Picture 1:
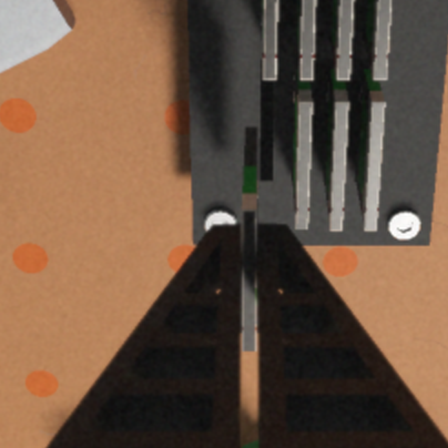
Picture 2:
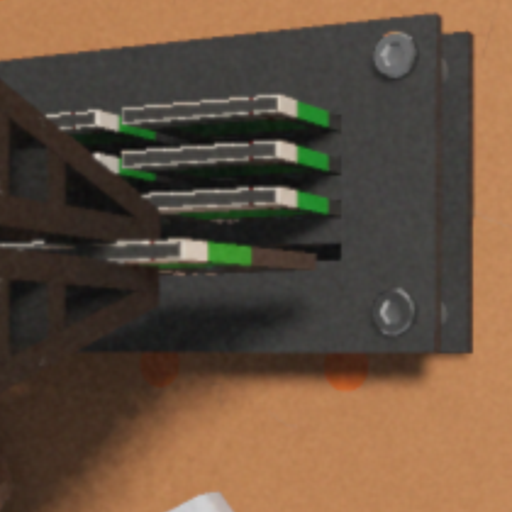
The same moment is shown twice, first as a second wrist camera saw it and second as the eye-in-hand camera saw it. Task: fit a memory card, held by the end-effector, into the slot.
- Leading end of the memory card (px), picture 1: (251, 191)
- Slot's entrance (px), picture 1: (267, 121)
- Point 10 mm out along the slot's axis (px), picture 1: (267, 144)
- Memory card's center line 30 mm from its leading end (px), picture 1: (249, 276)
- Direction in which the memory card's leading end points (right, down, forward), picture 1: [0.01, -0.44, 0.90]
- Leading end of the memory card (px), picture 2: (236, 265)
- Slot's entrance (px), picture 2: (263, 253)
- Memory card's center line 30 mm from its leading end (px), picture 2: (104, 254)
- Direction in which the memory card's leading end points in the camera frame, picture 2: [0.50, -0.01, 0.86]
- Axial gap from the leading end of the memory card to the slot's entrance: 17.9 mm
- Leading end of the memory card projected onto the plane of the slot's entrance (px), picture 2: (295, 272)
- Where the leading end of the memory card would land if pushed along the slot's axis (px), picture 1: (251, 147)
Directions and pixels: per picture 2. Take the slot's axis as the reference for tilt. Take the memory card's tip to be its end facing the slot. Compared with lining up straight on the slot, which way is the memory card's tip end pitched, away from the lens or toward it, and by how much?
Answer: Toward the lens, 2.1°
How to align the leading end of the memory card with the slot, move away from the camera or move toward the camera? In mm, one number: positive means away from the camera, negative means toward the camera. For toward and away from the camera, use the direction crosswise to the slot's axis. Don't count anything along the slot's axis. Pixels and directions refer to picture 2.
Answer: 5.4
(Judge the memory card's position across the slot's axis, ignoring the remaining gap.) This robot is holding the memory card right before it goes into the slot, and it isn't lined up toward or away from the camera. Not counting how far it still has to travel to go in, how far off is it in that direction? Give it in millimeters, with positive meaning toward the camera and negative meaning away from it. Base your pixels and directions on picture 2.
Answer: +5.4 mm
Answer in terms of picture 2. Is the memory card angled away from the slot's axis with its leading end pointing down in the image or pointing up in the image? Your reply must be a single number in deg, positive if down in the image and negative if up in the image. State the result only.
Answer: -1.1
